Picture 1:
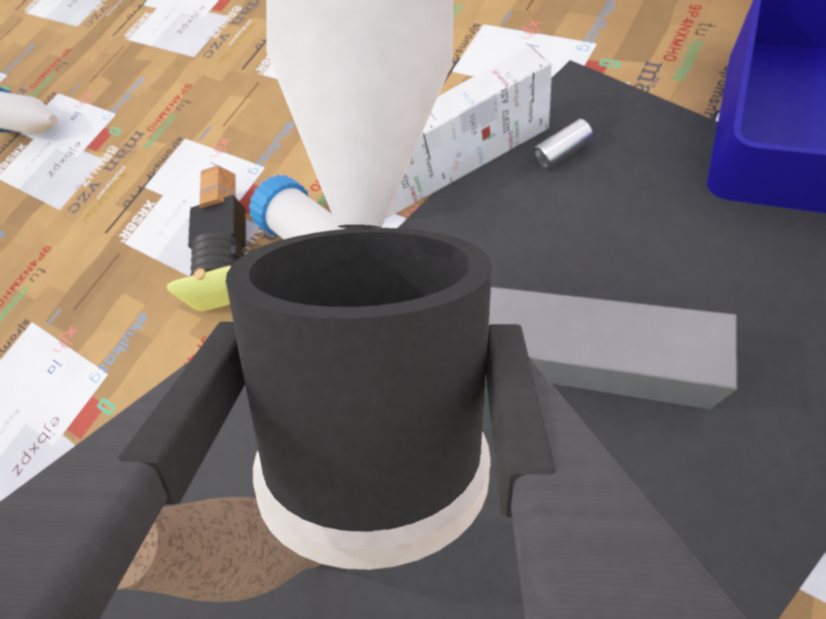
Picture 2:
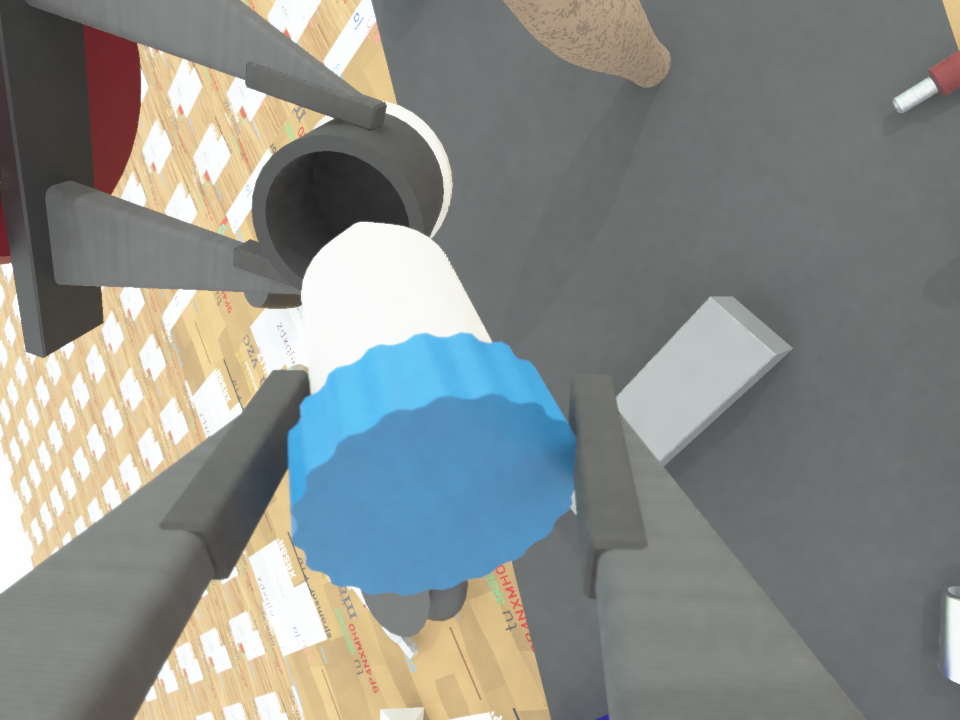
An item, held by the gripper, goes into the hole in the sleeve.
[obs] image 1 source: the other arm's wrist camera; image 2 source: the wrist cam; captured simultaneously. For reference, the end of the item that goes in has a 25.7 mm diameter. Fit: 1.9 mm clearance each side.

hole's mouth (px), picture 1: (361, 262)
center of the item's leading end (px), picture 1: (359, 226)
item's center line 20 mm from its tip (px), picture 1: (361, 84)
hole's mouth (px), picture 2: (337, 227)
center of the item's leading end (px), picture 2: (363, 237)
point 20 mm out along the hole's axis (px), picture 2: (304, 264)
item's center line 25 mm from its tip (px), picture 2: (383, 302)
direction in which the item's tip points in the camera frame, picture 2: [-0.28, -0.60, 0.75]
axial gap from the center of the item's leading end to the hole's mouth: 3.3 mm
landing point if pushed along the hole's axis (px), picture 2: (367, 231)
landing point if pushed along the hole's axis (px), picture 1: (360, 248)
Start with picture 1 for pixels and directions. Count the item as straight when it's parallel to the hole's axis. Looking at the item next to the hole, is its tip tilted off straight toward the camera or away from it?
Its tip is tilted off toward the camera.
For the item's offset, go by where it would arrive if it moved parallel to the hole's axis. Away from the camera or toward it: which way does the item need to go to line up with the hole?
toward
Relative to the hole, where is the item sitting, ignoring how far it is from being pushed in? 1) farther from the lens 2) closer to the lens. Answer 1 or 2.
1
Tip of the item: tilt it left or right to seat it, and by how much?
Right by 4°
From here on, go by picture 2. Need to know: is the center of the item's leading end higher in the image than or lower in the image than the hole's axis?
lower
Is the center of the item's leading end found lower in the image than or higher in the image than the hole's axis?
lower
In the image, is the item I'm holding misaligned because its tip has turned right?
No
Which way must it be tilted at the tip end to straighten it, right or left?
right
